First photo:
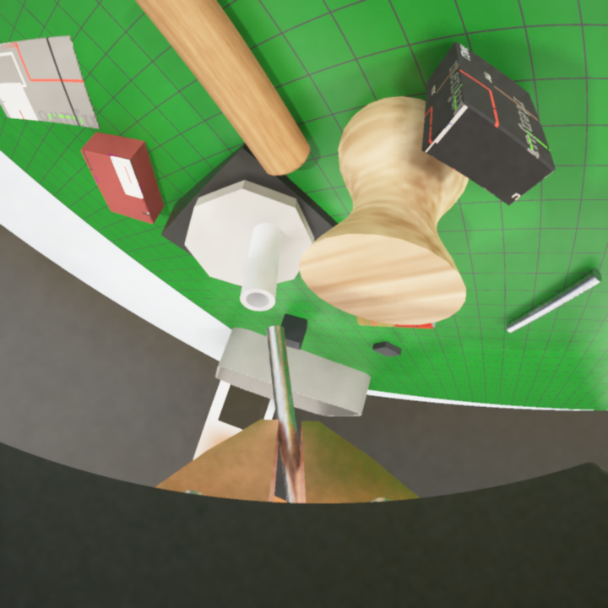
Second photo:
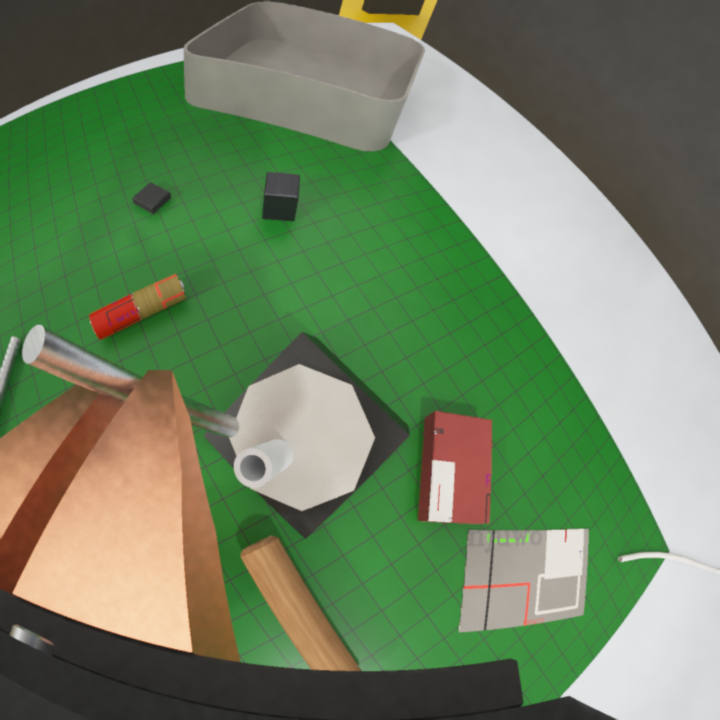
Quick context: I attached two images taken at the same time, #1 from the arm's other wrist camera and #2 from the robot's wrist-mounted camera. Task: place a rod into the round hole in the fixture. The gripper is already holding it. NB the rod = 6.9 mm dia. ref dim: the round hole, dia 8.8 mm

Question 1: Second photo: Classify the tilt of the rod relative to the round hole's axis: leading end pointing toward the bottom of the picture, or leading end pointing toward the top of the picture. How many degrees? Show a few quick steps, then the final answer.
Leading end at [229, 427]
50 mm back along its center line: [122, 384]
If it were straight, that would be at [149, 436]
The difference has a component of 60.3 px toward the top of the picture
At about 4.85 px/mm, that's 60.3 / 4.85 = 12.4 mm
Its tail end leans asin(12.4 / 50) = 14° that way, so its leading end points toward the bottom of the picture
Final answer: Down, 14°
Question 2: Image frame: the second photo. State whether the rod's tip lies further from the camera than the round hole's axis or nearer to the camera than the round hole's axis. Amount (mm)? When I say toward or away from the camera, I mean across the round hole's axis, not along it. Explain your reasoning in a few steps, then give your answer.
The second photo: leading end at [229, 427], round hole at [252, 468]
The first photo: leading end at [275, 329], round hole at [257, 300]
Let g be the gap along the axis, d the offset away from the second photo's camera, and s the offset downward in the second photo
s ≈ -14.7 mm
In the second photo it looks 0.4 mm out along the axis: 0.31 g + 0.93 d + 0.17 s = 0.4
In the first photo it looks 10.3 mm out along the axis: 0.78 g - 0.28 d - 0.56 s = 10.3
Solving: g = 3.4 mm, d = 2.0 mm
Final answer: Further, 2.0 mm
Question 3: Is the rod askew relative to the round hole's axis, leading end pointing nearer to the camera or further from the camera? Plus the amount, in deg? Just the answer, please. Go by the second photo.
Nearer, 5°
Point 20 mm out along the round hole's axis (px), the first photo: [251, 346]
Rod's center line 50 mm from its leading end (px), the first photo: [291, 459]
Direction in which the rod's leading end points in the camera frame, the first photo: [-0.14, -0.88, 0.45]
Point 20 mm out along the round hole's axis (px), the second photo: [232, 478]
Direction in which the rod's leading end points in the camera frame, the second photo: [0.18, 0.33, 0.93]
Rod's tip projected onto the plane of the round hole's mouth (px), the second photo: [233, 426]
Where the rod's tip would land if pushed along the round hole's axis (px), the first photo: [275, 322]
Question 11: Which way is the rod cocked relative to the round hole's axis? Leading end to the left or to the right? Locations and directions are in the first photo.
Left
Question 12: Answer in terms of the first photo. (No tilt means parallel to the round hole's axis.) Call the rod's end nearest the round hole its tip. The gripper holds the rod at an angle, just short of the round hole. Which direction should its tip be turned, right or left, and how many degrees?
Right, 11 degrees
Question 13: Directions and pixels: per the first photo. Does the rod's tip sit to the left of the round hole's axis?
No
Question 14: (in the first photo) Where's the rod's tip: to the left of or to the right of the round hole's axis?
Right
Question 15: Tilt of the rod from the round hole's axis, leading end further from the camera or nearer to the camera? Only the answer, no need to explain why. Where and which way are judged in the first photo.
Nearer
